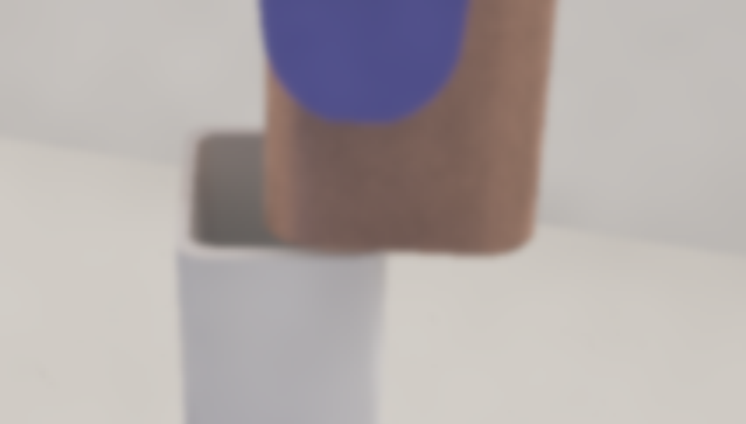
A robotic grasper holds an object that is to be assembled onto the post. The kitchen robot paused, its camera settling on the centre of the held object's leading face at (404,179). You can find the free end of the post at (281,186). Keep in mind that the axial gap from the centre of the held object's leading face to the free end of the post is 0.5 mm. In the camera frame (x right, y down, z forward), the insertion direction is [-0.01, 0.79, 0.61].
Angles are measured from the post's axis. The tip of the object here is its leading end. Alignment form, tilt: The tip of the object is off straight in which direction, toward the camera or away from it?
The tip is off straight by 2.0° toward the camera.

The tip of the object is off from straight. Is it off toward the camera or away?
toward

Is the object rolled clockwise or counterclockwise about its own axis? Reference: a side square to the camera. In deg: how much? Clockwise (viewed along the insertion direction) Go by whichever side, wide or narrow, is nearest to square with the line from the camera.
Clockwise, 1.5°

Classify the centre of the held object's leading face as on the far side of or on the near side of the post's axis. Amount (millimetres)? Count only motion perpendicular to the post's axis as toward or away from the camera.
Far side, 0.3 mm

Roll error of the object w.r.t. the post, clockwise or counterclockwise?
Clockwise

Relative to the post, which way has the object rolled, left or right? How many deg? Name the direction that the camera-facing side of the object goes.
Left, 6.3°
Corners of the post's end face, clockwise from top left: (186,125), (375,125), (390,256), (172,257)
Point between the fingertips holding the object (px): (374,36)
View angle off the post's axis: 64.0°
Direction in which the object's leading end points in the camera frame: [-0.02, 0.81, 0.59]
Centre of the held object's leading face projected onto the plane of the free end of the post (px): (404,186)
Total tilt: 2.0°
